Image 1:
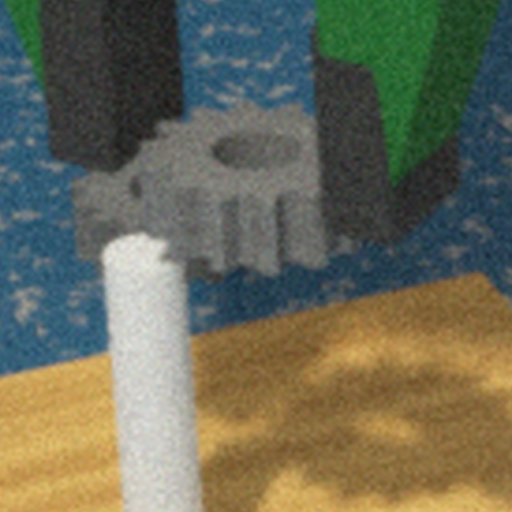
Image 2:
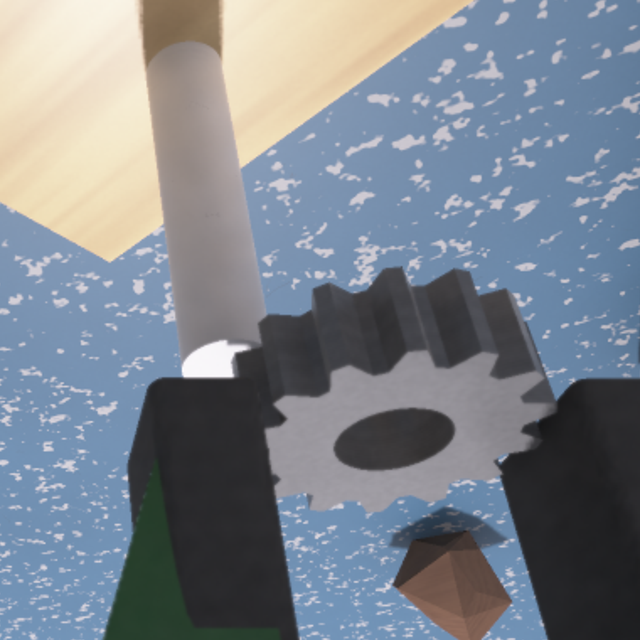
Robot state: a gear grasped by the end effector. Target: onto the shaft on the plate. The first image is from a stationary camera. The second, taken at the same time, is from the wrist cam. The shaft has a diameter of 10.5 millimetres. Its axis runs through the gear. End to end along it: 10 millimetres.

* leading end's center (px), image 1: [259, 221]
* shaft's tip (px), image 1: [143, 254]
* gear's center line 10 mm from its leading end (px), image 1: [256, 150]
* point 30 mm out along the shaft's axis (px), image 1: [127, 47]
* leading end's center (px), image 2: [372, 361]
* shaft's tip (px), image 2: [228, 365]
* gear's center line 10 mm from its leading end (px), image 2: [393, 440]
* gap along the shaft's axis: 4.5 mm
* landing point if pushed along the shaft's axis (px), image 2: [364, 327]
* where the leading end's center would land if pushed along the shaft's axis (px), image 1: [261, 252]

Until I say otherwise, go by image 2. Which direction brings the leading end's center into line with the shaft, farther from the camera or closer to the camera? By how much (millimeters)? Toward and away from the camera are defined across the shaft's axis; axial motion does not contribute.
2.5 mm farther

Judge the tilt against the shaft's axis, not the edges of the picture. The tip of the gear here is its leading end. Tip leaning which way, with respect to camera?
Away from the camera.

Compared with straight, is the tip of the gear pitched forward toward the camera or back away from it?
The tip is pitched back away from the camera.

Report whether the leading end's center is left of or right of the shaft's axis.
right

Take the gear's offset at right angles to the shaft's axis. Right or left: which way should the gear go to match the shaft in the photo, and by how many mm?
Left, 15.2 mm

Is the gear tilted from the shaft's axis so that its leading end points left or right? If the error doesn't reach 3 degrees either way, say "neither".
neither

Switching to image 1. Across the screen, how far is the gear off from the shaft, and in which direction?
15.4 mm to the right

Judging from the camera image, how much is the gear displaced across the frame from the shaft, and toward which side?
15.4 mm toward the right
